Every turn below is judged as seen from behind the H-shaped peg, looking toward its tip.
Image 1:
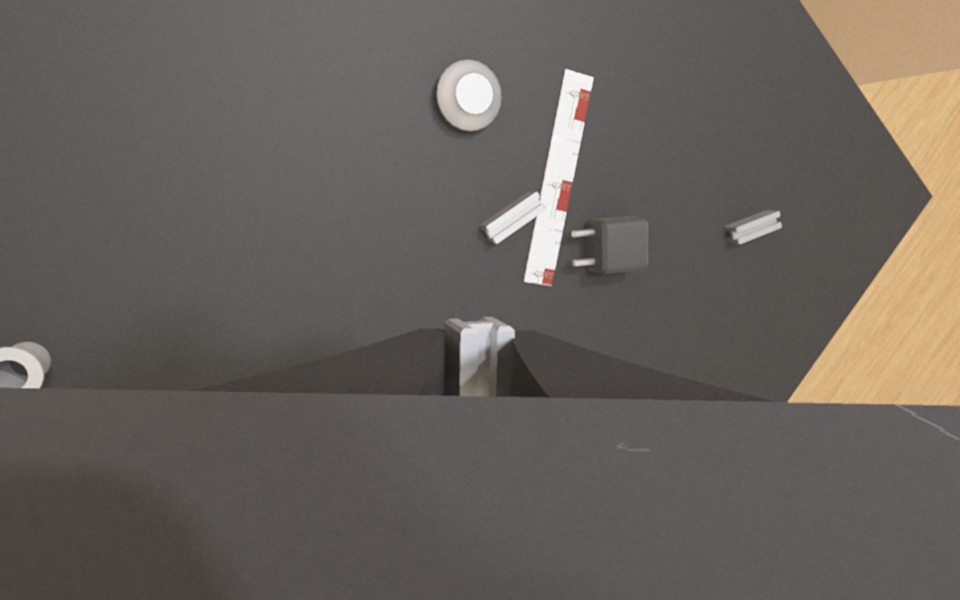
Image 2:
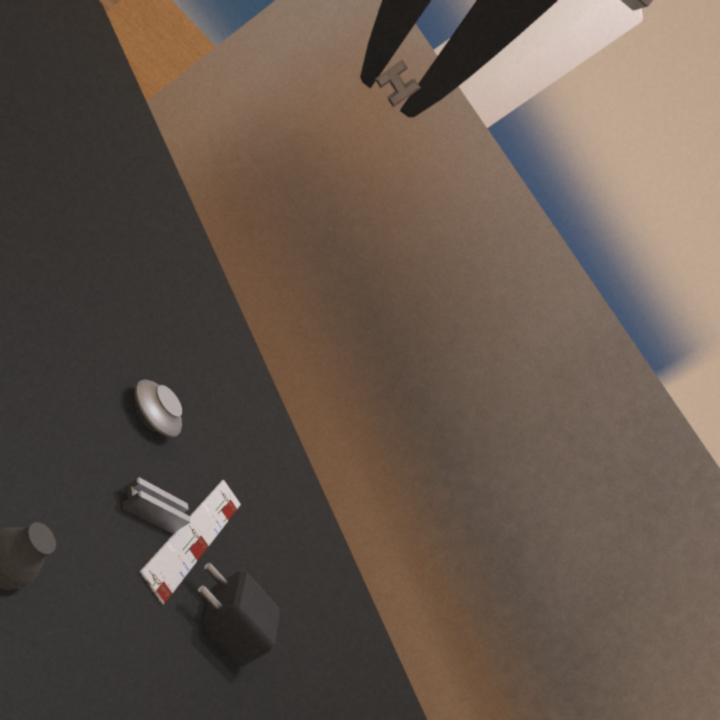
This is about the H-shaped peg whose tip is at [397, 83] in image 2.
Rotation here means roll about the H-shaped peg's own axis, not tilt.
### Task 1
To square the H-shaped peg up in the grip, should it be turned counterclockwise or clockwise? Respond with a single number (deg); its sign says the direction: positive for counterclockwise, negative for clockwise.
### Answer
-20

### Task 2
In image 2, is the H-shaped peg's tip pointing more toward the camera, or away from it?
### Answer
Toward
